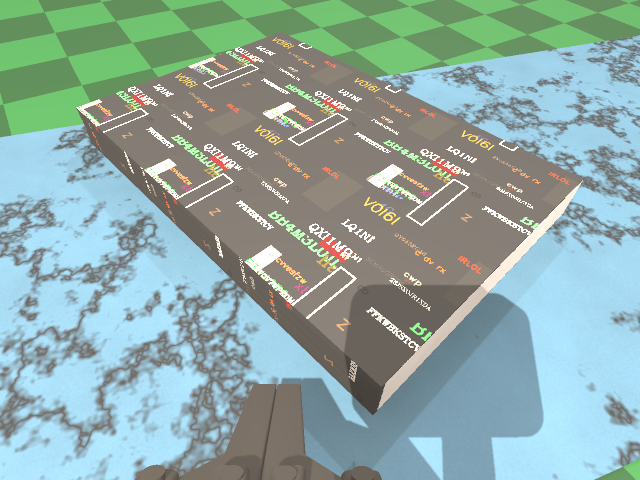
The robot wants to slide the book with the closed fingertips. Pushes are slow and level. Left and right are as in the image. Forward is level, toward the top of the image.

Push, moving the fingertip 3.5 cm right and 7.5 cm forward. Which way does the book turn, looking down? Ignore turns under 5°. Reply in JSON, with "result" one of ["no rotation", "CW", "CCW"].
{"result": "CCW"}
